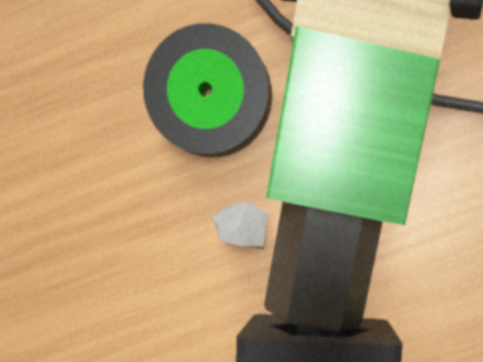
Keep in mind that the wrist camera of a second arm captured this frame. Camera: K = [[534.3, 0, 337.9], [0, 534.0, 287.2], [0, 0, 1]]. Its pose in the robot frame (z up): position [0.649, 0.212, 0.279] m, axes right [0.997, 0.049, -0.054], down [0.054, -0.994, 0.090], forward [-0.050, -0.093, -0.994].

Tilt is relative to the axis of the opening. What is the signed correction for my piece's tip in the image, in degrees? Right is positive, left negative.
8°

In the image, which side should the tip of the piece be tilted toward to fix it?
Right

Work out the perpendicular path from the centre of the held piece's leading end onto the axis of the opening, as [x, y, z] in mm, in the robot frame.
[1.6, 0.1, -3.8]

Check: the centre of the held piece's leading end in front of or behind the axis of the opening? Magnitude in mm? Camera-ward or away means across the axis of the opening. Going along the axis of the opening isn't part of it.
In front, 3.6 mm

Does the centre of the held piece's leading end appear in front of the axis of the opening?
Yes

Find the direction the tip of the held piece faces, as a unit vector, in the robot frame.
[-0.15, -0.99, -0.04]

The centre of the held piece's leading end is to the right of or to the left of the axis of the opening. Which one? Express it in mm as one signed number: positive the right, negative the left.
-1.9

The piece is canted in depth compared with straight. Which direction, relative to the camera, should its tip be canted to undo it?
Toward the camera

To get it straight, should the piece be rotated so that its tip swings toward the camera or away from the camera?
Toward the camera

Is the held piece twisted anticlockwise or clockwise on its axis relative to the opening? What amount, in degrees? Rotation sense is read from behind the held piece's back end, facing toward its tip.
Anticlockwise, 2°

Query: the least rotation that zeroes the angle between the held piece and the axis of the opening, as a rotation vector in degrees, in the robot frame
[-1, 0, 8]

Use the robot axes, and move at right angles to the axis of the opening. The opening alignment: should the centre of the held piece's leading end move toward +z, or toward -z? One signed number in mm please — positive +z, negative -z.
-3.8

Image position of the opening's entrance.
(320, 327)

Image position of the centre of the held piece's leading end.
(312, 318)

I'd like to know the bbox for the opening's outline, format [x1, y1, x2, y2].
[273, 319, 367, 336]

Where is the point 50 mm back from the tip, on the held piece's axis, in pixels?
(355, 93)

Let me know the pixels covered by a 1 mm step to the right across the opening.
4.3

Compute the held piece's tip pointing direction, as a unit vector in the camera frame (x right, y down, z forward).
[-0.19, 0.97, 0.14]

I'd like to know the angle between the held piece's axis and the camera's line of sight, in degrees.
78°

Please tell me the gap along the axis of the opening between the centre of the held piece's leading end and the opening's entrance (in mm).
2.8 mm

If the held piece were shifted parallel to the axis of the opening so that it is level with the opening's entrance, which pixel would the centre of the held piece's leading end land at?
(312, 330)
